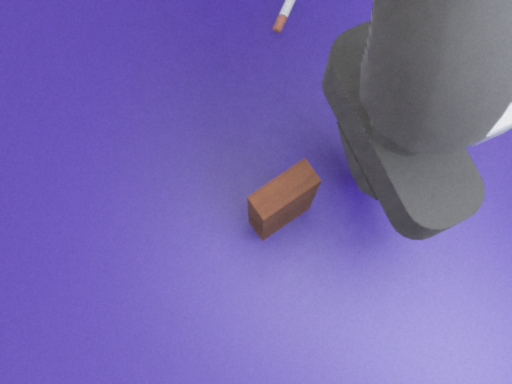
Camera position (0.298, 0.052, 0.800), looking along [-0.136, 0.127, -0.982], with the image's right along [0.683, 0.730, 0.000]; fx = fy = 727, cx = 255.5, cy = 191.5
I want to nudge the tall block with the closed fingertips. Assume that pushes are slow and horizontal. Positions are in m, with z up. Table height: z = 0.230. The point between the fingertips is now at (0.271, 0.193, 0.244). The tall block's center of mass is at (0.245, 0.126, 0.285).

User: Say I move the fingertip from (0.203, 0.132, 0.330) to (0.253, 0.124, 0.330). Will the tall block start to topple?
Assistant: Yes
